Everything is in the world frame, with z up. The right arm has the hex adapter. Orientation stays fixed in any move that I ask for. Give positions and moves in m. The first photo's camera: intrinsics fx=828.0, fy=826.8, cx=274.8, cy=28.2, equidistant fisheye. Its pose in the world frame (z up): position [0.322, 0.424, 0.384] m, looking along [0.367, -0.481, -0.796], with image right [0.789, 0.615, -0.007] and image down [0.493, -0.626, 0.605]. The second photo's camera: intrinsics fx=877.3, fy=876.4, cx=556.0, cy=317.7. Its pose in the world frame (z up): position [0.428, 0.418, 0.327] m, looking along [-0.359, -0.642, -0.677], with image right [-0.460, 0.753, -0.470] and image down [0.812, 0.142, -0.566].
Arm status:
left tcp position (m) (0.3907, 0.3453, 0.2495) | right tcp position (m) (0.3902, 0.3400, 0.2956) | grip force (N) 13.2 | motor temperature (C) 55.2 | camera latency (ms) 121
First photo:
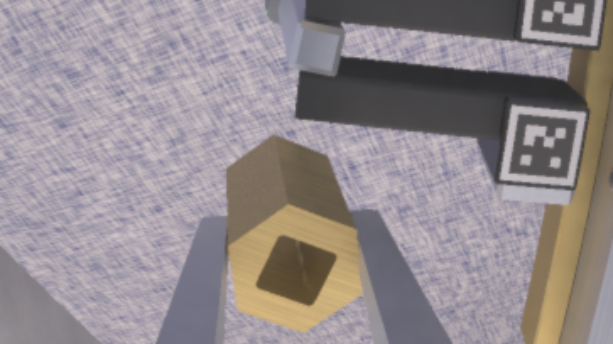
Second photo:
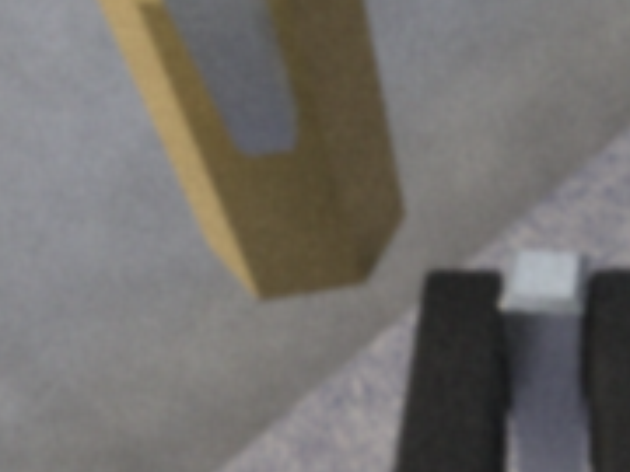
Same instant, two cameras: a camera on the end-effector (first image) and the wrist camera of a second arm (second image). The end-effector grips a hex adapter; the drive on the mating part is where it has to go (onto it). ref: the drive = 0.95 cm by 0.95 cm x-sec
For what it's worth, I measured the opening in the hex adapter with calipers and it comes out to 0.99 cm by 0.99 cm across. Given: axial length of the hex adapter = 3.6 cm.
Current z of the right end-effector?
0.2956
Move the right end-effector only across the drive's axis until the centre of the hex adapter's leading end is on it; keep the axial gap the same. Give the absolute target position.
(0.3811, 0.3632, 0.2831)
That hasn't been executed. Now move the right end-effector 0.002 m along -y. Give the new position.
(0.3902, 0.3380, 0.2956)
